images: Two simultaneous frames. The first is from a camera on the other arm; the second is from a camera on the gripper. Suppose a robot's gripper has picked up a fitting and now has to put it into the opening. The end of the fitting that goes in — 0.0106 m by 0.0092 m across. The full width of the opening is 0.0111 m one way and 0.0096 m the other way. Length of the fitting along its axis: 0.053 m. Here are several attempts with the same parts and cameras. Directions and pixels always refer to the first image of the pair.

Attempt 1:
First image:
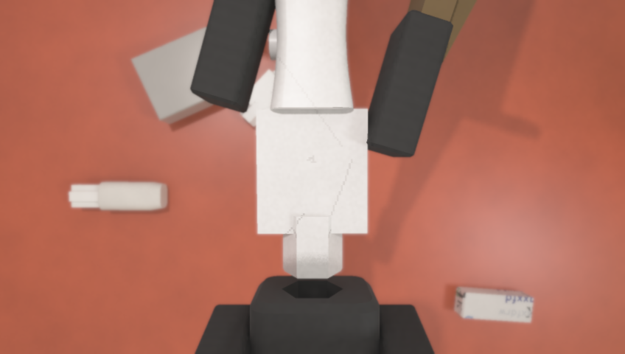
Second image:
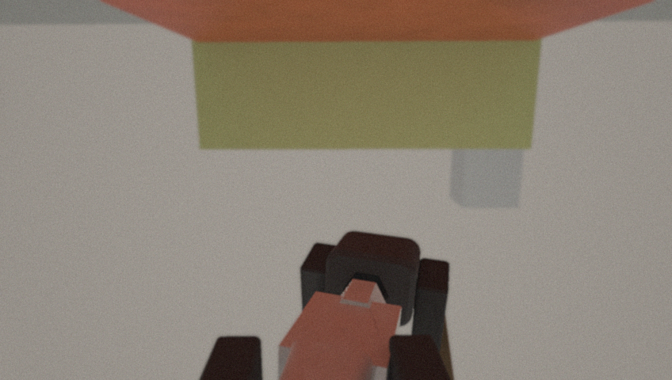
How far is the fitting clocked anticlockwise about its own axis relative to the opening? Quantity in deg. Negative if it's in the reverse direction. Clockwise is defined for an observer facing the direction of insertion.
0

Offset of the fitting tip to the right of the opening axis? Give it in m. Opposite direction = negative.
0.0001

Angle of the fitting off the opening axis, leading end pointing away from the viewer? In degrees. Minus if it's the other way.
0

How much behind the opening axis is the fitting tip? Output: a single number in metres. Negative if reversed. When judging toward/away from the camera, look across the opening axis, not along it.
0.0001
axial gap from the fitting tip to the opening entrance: 0.0032 m

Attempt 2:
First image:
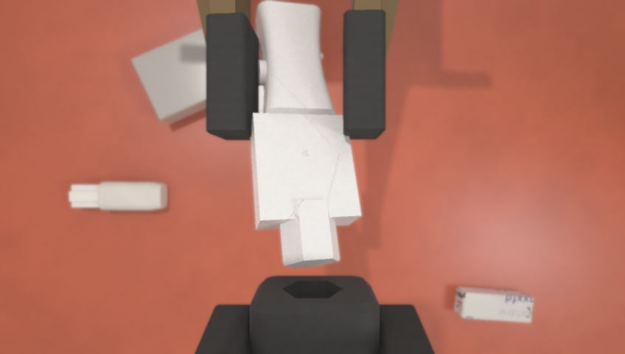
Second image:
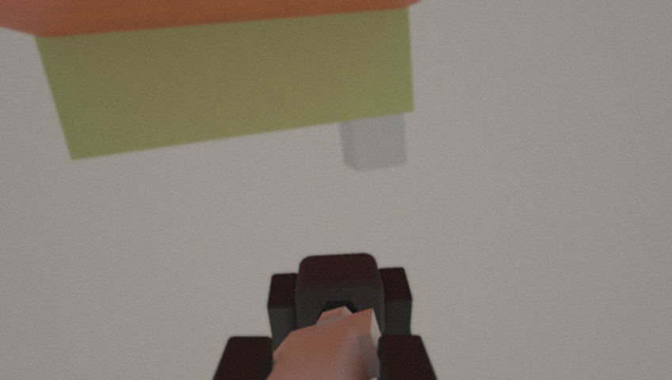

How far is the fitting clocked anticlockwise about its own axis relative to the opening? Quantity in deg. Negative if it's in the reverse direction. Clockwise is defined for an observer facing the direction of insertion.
15

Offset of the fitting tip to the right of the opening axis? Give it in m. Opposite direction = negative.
0.0000

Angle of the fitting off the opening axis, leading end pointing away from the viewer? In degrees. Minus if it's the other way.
-22

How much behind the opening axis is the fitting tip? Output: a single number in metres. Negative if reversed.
0.0002
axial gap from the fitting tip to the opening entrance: 0.0046 m

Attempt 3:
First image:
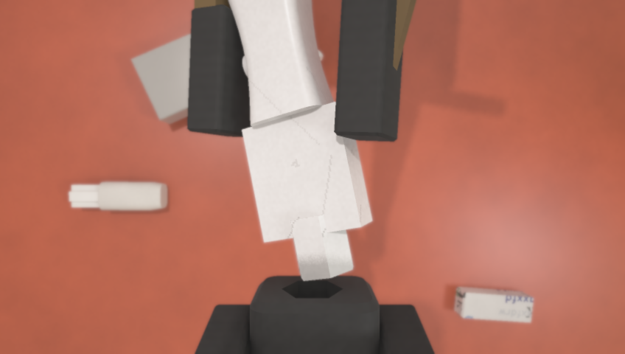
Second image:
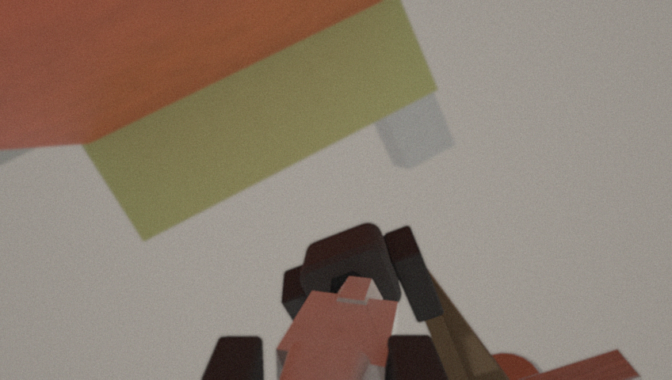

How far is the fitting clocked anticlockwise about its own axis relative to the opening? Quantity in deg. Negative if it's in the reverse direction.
-23

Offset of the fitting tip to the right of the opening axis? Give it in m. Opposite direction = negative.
0.0025

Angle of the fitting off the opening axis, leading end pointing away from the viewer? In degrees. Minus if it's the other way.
-5

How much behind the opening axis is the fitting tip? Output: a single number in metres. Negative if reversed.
-0.0001
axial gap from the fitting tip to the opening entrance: 0.0030 m

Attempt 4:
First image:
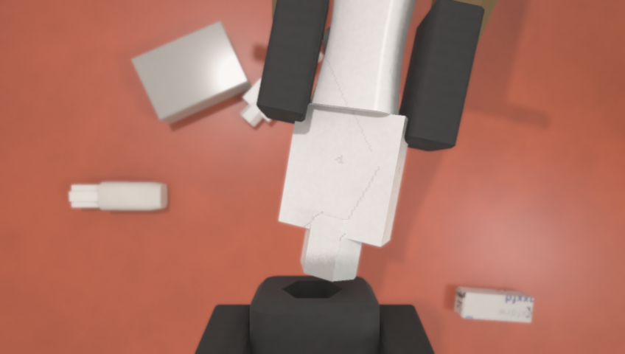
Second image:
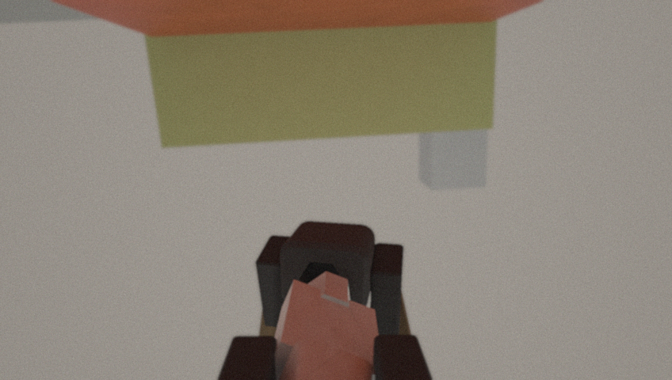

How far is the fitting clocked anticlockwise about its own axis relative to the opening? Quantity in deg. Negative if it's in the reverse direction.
-22

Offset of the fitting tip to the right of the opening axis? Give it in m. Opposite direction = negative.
0.0026

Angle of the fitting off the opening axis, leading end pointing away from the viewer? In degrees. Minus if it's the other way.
1

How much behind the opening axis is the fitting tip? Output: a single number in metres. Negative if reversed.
-0.0005
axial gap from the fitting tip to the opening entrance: 0.0033 m
